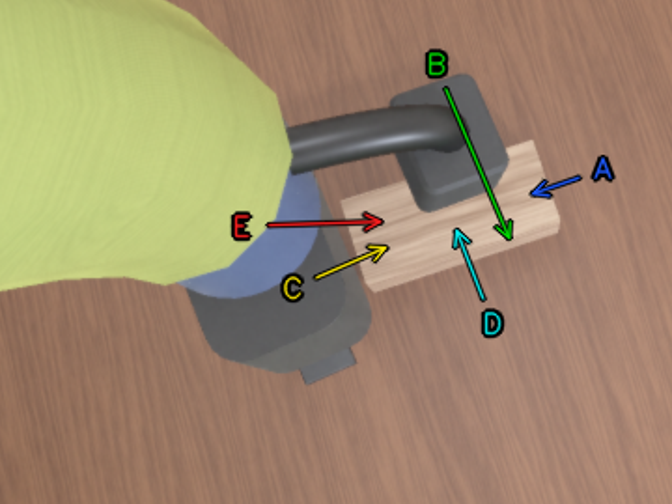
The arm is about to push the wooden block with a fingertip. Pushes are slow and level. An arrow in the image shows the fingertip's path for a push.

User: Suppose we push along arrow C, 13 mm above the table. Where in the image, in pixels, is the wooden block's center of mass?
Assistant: (452, 217)

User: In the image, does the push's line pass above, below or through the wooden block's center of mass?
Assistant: Through it

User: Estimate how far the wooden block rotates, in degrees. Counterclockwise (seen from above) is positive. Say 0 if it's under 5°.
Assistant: 0
